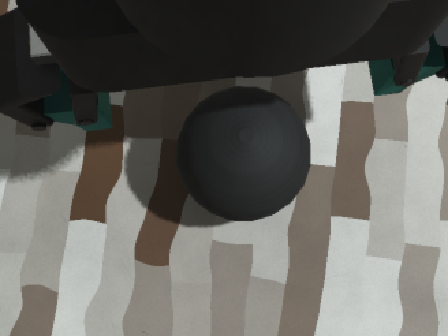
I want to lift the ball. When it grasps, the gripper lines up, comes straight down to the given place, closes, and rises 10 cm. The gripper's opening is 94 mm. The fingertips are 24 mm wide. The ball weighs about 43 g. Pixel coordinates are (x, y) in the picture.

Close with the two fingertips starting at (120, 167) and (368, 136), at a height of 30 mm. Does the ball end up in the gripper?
Yes
